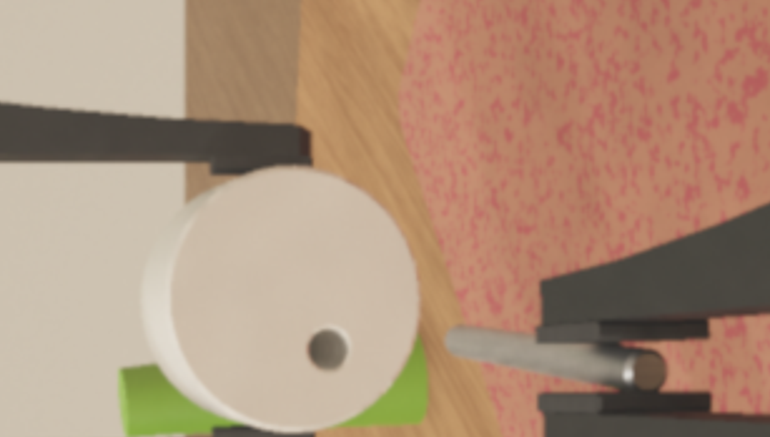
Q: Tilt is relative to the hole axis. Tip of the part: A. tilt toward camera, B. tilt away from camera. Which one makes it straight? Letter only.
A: A

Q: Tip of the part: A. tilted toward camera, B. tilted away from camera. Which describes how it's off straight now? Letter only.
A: B

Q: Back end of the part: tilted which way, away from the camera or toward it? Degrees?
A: Toward the camera, 6°

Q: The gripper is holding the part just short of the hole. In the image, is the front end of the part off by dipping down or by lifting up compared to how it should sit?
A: up

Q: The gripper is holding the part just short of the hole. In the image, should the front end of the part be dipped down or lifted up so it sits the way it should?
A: down

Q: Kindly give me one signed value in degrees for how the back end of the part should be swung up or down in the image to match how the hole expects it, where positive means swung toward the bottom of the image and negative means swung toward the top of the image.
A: -2°

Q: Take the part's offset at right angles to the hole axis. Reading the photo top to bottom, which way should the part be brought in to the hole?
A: Toward the bottom

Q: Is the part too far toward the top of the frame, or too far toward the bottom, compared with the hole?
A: Too far toward the top

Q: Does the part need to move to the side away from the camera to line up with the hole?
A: No

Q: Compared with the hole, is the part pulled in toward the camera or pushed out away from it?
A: Pushed out

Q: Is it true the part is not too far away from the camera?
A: No
